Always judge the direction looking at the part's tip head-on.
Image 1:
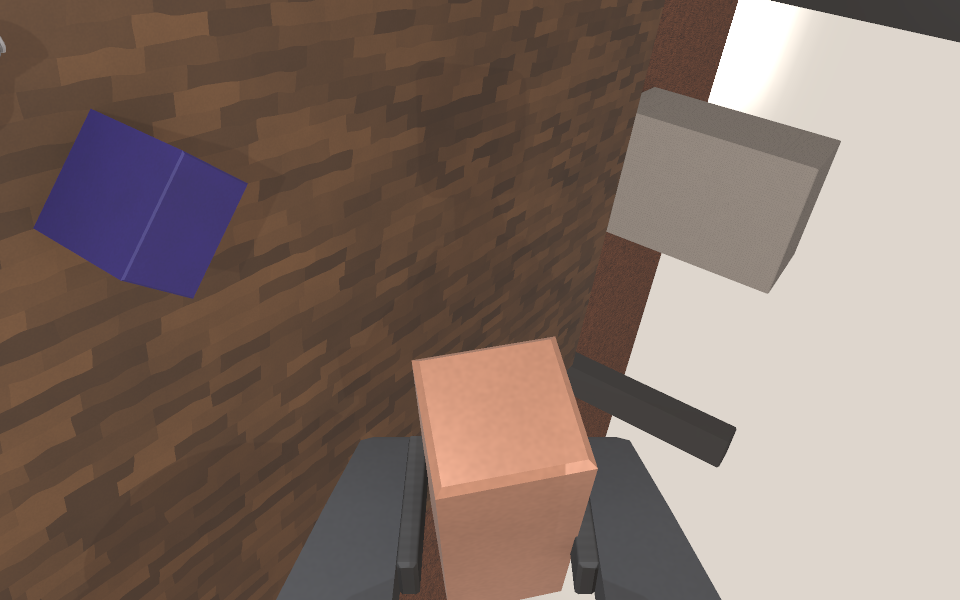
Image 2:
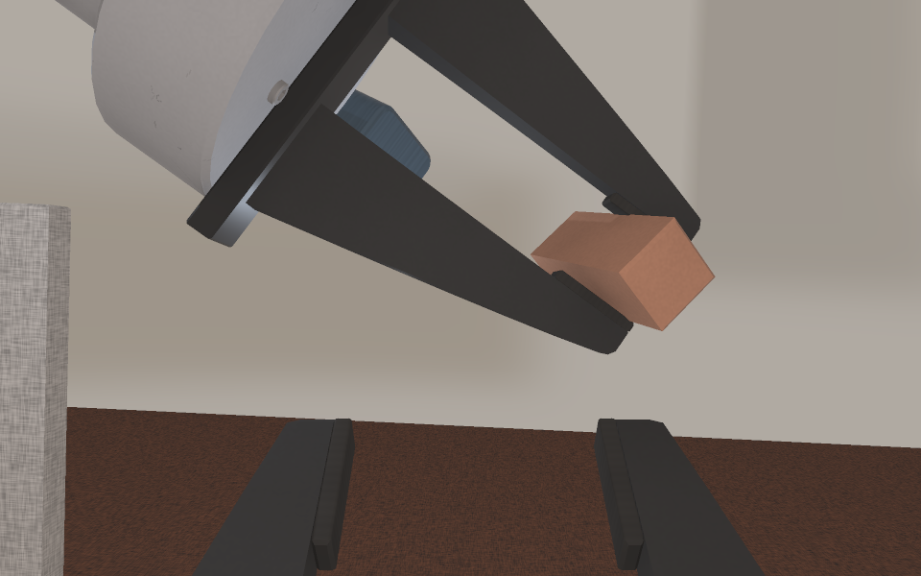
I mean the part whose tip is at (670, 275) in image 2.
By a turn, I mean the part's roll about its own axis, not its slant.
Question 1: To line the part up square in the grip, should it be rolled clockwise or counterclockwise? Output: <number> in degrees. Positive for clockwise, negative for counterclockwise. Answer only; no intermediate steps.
-11
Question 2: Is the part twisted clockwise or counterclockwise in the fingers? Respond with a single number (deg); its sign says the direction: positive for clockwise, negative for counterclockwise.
11
